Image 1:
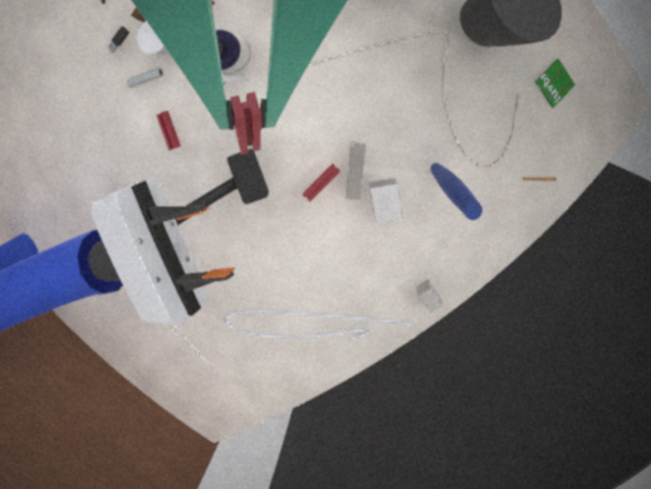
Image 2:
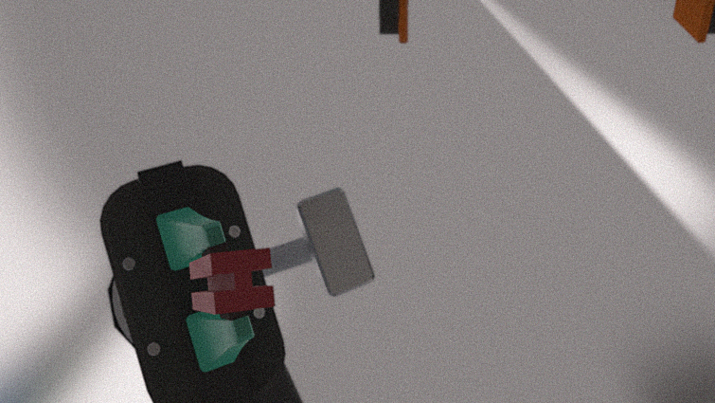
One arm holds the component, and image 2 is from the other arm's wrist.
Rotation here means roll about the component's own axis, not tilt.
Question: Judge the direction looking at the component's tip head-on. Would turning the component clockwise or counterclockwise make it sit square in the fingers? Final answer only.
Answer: counterclockwise
